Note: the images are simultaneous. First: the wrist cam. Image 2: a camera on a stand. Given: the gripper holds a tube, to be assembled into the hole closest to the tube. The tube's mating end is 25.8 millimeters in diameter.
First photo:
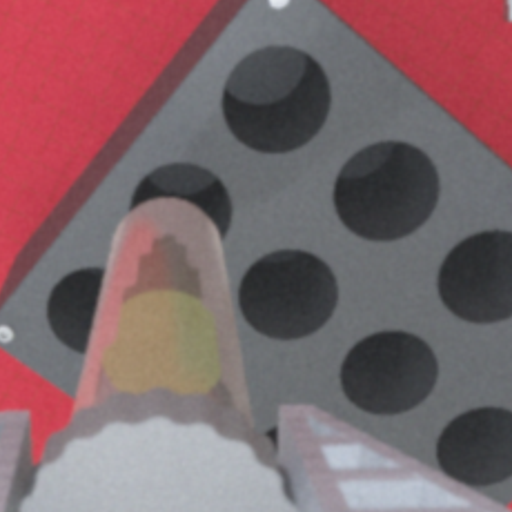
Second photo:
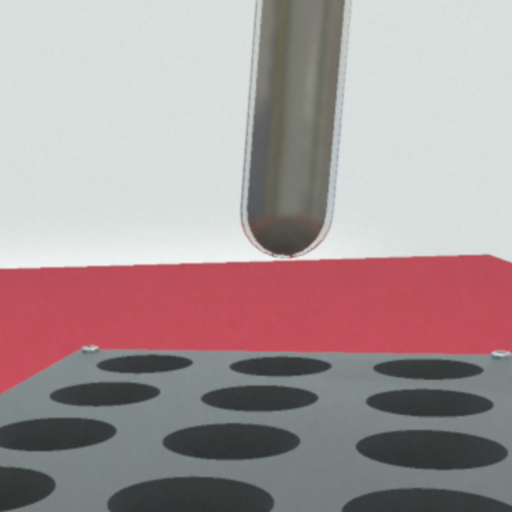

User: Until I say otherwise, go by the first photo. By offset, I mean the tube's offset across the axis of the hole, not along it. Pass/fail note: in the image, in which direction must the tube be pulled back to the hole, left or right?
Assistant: Right
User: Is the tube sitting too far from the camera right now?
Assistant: No
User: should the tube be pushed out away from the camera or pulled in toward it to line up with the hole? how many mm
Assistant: pushed out away from the camera, 2.9 mm
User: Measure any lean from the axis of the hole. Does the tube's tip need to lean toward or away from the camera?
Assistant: It needs to lean toward the camera.
